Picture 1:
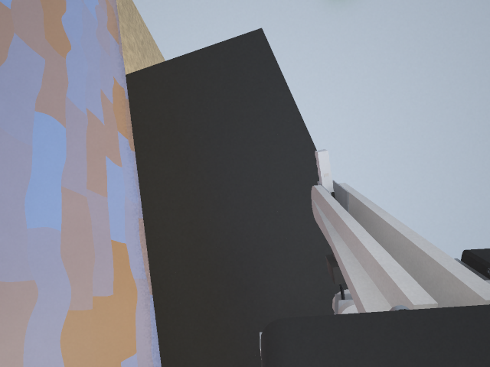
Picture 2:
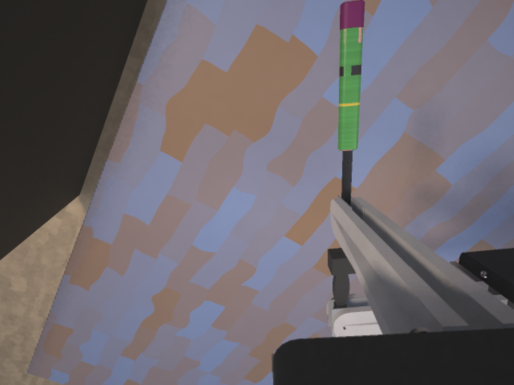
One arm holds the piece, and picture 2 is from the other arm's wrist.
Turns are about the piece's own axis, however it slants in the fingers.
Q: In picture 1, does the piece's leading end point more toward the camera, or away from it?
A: away

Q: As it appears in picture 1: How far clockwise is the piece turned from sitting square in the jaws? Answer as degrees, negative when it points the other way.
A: 0

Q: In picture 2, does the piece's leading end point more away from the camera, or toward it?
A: toward

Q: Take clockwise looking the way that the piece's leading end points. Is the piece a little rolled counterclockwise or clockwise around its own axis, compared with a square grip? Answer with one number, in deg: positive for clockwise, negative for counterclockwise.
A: 0
